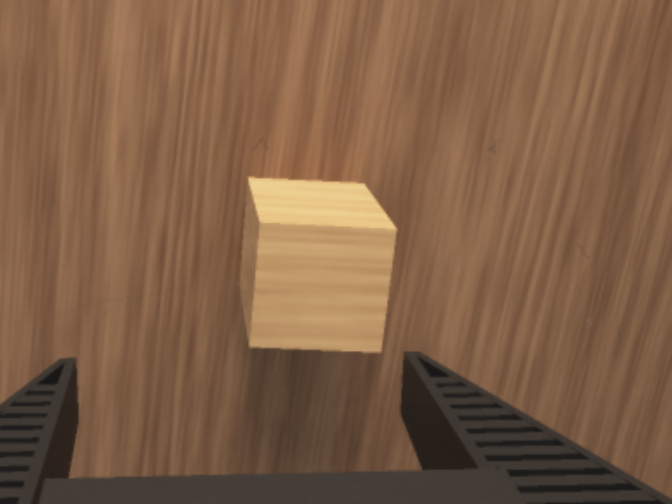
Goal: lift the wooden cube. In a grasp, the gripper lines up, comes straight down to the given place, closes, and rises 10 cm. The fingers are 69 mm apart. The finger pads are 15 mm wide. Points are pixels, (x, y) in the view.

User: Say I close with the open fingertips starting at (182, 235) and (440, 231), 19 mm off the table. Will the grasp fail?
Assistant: No
